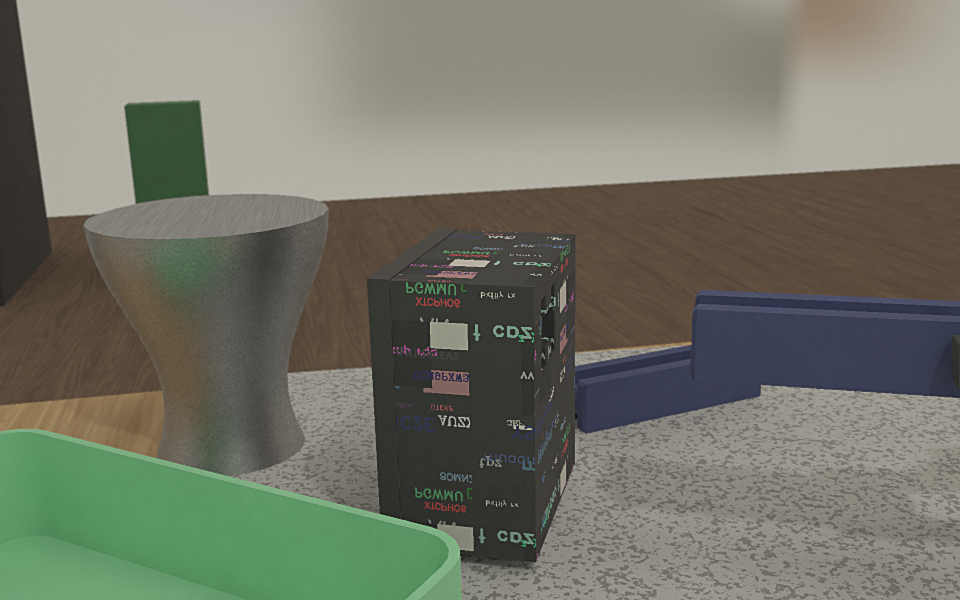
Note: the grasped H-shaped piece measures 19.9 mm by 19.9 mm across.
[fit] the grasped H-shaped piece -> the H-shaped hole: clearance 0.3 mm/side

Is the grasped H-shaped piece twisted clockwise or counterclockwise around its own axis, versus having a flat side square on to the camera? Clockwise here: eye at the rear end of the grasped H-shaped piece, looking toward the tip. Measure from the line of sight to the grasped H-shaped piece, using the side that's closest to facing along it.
Counterclockwise
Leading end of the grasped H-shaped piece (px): [693, 333]
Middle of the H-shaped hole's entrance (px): [548, 326]
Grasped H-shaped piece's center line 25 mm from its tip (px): [787, 339]
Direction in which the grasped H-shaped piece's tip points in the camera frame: [-0.97, -0.05, 0.25]
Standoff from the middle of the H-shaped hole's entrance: 40.5 mm
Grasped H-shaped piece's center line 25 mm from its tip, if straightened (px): [787, 339]
